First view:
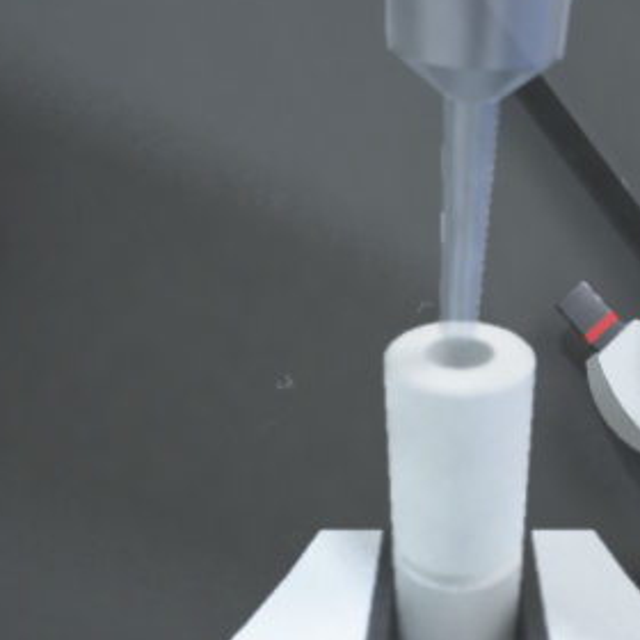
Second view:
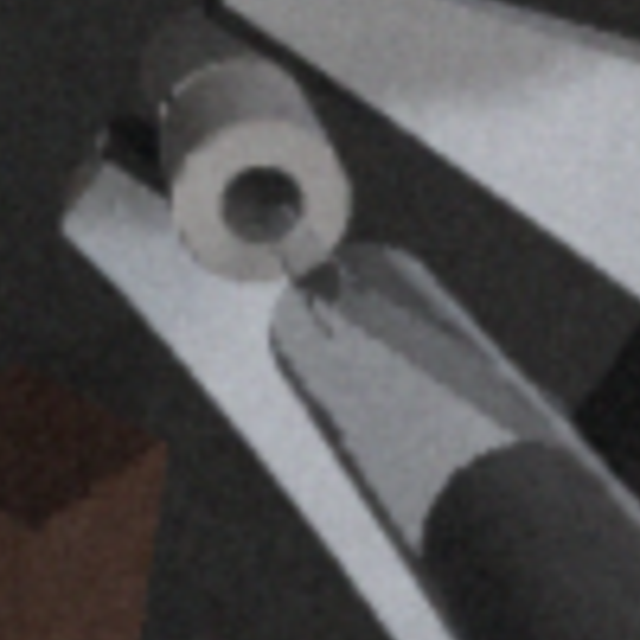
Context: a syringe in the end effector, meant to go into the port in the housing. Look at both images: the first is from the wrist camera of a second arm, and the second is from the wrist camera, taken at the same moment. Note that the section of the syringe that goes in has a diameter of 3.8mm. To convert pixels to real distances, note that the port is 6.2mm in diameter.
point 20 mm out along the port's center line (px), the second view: [291, 284]
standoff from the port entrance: 3 mm

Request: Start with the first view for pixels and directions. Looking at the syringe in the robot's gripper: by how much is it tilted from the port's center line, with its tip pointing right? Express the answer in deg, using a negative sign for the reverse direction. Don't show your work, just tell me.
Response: -2

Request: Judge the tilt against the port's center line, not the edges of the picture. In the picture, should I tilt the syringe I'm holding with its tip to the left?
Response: No
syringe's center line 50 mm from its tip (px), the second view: [496, 507]
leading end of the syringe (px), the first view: [458, 331]
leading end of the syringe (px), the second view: [278, 224]

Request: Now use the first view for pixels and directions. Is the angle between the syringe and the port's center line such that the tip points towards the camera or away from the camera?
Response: away
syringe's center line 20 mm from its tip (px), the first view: [473, 77]
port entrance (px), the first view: [459, 352]
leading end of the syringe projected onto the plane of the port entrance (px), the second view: [274, 215]
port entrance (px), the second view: [262, 205]
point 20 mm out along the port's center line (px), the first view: [461, 106]

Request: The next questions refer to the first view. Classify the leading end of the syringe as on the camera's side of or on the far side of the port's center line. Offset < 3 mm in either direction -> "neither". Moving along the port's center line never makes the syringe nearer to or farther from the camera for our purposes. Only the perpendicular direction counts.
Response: neither
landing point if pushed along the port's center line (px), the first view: [457, 359]

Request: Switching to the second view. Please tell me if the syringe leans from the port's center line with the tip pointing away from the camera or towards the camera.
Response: towards

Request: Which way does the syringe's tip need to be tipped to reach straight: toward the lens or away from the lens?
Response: Away from the lens, by 4°.

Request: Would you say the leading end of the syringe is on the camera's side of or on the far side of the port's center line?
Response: far side
